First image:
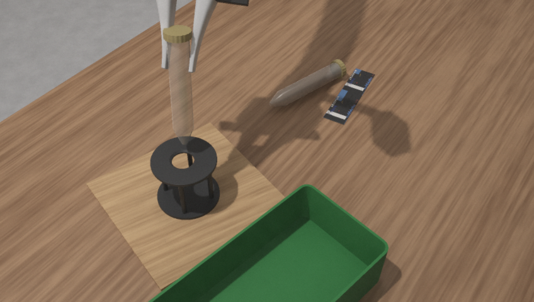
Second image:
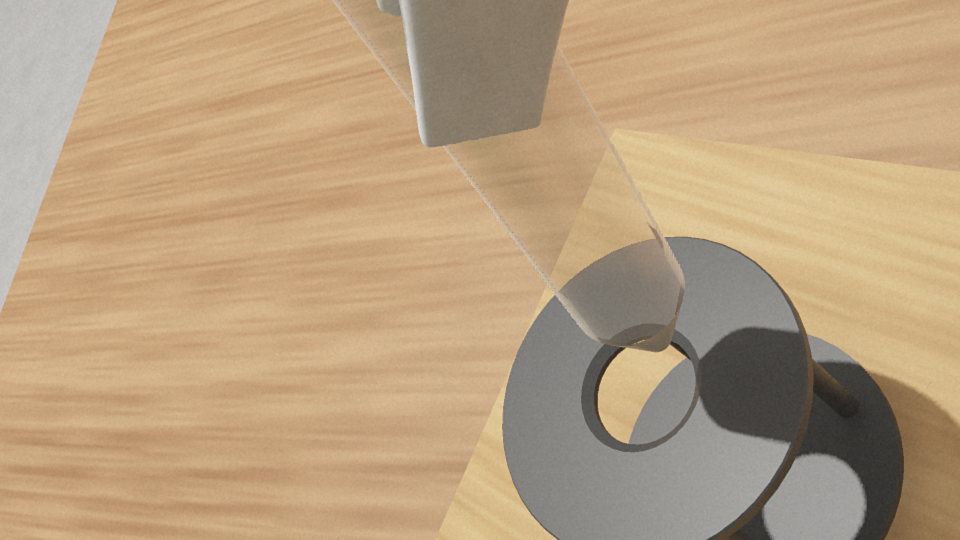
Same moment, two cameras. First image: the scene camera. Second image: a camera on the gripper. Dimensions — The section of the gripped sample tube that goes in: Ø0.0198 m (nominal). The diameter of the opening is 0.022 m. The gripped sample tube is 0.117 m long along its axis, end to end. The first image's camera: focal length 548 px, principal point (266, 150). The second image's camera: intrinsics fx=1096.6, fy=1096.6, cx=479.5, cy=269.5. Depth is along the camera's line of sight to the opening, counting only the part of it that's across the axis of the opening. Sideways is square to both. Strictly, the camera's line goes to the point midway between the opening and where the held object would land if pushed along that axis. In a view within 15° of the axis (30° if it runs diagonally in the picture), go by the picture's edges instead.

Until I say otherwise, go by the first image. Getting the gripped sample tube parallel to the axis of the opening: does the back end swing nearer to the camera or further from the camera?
Nearer

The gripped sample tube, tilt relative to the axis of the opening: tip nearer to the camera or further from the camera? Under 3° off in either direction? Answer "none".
Nearer

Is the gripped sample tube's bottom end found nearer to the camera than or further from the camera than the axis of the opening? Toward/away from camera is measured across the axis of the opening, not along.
Further

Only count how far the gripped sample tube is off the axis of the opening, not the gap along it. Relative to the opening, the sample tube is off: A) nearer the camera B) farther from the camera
B

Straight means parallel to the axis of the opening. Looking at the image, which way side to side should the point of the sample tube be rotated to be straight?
Right

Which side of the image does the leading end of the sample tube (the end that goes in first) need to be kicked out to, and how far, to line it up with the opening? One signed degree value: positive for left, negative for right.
-3°

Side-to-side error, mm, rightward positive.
3.7 mm

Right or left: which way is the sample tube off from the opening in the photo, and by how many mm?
Right, 3.7 mm

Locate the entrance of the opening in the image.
(182, 159)

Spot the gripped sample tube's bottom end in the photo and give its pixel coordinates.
(184, 143)

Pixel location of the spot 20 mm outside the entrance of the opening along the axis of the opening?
(180, 145)

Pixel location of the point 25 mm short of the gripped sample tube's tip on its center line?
(183, 121)

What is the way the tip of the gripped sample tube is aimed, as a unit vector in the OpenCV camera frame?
[-0.03, 0.82, 0.57]

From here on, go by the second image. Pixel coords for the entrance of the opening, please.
(639, 386)

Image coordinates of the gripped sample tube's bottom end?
(658, 340)

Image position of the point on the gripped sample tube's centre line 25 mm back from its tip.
(613, 272)

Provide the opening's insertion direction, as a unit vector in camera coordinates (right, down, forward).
[0.58, 0.40, 0.71]

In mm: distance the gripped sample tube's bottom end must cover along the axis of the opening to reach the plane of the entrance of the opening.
11.6 mm

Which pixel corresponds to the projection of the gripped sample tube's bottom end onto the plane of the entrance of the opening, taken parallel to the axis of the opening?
(686, 361)

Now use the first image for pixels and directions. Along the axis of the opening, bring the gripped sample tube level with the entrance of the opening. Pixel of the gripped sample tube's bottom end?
(185, 151)

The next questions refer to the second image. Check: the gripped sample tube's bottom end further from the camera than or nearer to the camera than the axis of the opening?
Nearer

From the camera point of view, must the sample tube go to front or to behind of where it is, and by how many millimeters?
To behind, 5.4 mm
